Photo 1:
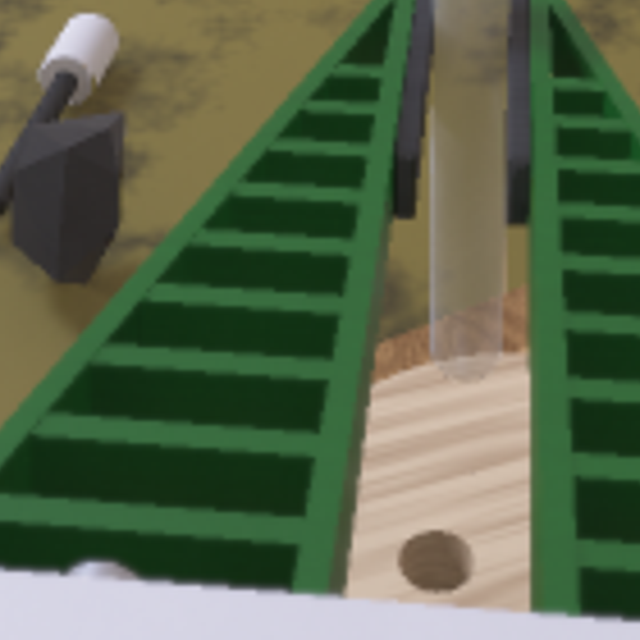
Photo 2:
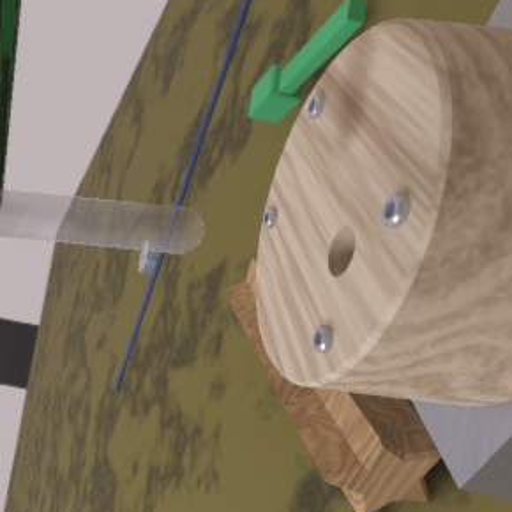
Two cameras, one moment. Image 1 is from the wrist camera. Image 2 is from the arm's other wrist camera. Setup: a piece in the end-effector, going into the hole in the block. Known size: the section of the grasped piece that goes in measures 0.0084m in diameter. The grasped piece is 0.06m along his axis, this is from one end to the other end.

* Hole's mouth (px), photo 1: (436, 561)
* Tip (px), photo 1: (465, 374)
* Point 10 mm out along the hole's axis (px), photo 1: (438, 489)
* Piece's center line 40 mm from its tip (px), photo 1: (470, 56)
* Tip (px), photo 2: (202, 232)
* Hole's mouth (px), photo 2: (341, 251)
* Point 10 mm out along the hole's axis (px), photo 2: (283, 244)
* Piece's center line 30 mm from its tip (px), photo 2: (41, 216)
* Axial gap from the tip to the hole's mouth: 23.5 mm
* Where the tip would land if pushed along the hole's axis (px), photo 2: (332, 247)
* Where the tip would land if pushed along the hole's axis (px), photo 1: (460, 544)
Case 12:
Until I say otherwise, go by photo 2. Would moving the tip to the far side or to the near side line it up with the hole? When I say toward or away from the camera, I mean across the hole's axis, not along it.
Near side
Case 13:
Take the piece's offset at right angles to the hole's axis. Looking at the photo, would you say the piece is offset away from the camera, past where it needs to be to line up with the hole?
Yes
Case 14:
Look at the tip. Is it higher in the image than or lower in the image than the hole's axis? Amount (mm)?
Higher, 0.5 mm
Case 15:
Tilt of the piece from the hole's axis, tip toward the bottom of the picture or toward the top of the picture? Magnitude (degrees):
Up, 1°
